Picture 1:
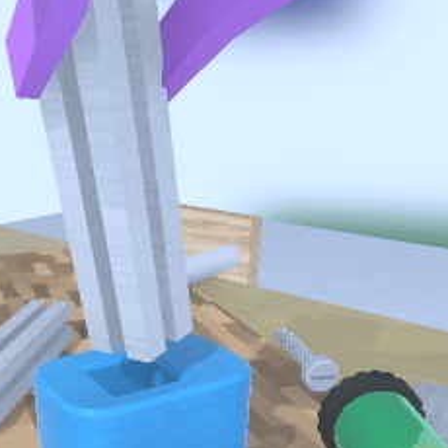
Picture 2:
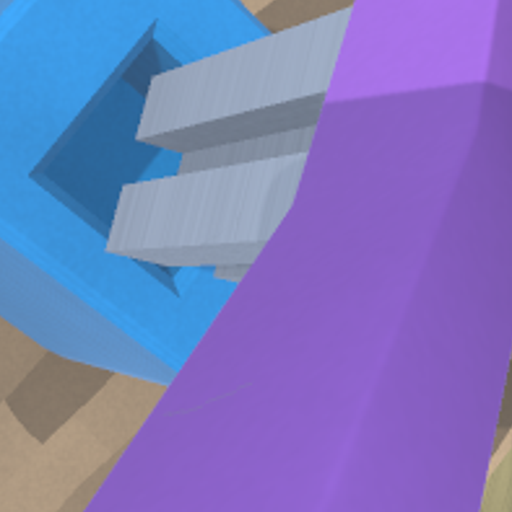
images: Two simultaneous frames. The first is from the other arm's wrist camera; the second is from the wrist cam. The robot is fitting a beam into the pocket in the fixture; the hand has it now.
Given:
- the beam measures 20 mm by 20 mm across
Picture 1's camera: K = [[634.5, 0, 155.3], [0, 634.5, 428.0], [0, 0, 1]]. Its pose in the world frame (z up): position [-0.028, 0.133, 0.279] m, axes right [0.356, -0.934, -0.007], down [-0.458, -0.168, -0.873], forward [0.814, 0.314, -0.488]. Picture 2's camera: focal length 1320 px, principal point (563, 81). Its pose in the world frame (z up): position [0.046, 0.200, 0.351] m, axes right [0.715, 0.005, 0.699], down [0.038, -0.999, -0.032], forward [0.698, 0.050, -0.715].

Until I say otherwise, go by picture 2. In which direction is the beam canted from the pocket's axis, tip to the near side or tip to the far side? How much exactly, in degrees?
Far side, 7°
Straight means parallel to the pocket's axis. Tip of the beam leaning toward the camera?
No
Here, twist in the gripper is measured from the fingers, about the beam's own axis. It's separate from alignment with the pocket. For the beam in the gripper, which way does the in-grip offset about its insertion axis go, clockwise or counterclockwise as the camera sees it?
counterclockwise
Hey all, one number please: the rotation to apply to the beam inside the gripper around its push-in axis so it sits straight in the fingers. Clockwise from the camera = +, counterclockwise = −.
23°
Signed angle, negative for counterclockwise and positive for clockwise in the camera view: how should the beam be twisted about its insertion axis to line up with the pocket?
23°
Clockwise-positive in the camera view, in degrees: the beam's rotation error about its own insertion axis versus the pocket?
-23°
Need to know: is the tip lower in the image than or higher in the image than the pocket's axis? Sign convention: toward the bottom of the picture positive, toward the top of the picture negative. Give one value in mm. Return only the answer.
3.0
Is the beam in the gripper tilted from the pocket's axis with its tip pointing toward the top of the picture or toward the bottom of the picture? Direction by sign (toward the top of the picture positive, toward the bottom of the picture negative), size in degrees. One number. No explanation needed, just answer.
-5
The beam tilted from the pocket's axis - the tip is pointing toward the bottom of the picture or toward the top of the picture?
Down
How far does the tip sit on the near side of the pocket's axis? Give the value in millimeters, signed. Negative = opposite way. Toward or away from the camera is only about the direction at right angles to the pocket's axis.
-0.4
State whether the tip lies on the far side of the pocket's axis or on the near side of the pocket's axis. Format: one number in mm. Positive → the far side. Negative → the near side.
0.4
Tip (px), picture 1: (142, 339)
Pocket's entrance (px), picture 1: (132, 371)
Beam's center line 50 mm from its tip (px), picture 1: (110, 143)
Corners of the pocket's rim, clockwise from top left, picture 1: (83, 366), (146, 352), (183, 376), (116, 393)
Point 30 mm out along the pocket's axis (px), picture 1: (129, 265)
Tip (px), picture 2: (213, 185)
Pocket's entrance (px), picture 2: (169, 158)
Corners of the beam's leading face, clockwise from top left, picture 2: (152, 76), (310, 126), (272, 290), (105, 251)
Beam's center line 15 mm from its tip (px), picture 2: (270, 176)
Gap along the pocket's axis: 9.8 mm
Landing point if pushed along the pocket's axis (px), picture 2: (171, 183)
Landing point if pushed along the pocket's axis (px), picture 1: (143, 372)
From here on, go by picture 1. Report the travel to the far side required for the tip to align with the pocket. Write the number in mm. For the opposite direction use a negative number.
0.9
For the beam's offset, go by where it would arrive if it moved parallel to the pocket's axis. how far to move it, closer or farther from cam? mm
farther, 0.9 mm
